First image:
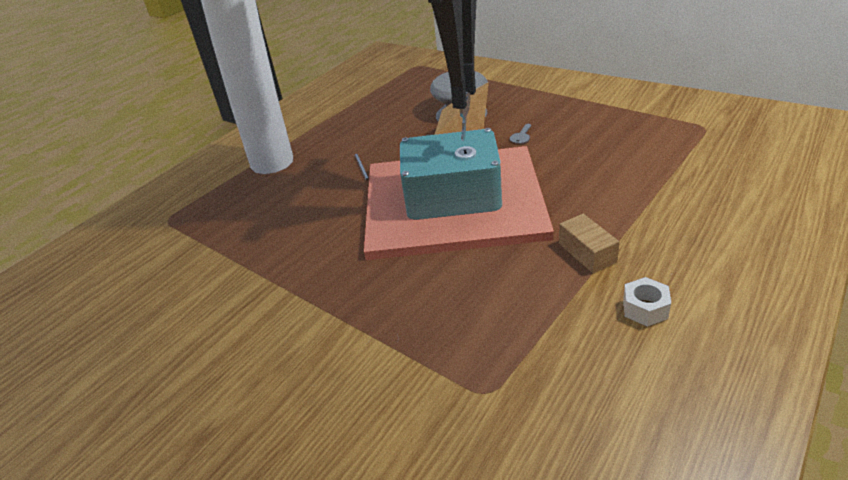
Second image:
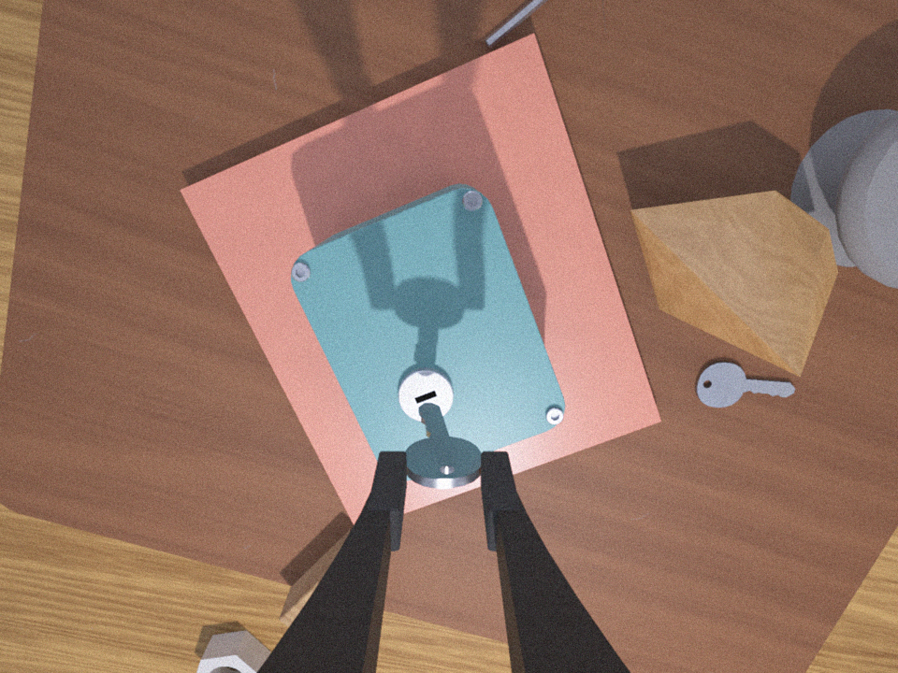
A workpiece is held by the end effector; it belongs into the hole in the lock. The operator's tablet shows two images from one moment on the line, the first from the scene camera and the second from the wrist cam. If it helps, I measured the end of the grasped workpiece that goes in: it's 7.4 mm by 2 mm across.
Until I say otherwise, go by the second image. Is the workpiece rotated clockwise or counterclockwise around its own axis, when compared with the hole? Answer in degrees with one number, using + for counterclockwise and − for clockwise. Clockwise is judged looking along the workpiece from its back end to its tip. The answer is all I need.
-22

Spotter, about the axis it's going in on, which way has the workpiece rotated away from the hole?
Clockwise

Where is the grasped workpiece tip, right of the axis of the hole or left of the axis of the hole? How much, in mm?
Right, 1 mm

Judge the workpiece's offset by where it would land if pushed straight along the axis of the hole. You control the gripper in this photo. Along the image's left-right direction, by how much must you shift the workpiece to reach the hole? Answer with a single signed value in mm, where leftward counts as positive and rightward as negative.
+1 mm

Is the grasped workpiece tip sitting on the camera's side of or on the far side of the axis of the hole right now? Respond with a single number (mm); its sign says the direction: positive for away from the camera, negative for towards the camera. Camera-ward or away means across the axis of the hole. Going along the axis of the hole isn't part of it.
-2

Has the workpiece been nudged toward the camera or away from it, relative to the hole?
Toward it

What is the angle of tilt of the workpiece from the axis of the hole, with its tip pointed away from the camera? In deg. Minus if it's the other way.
-4

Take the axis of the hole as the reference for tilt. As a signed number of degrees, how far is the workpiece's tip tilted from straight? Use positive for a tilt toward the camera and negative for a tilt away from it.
+4°

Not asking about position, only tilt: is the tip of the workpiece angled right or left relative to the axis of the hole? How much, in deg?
Left, 9 deg

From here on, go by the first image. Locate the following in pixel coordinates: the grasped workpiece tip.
(463,140)

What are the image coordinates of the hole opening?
(465,151)

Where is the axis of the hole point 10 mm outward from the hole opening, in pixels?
(464,142)

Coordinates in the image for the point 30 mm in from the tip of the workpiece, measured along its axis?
(464,109)

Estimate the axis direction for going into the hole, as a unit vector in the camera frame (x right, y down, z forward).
[0.11, 0.78, 0.62]

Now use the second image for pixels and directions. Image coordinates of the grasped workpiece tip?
(427,405)

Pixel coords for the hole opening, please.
(425,397)

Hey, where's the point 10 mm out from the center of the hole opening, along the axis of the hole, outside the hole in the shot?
(424,408)

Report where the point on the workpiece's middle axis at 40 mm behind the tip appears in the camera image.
(446,472)

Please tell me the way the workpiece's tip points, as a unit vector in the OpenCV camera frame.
[-0.15, -0.37, 0.92]

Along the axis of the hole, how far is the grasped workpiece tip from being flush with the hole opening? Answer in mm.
11 mm

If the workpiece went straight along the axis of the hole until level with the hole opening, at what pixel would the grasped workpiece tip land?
(428,392)

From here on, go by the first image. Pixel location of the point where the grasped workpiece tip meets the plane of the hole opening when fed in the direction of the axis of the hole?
(463,151)

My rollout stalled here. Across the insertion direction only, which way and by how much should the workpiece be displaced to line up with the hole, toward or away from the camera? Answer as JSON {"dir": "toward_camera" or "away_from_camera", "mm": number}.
{"dir": "toward_camera", "mm": 1}

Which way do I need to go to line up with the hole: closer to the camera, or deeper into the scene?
Closer to the camera.
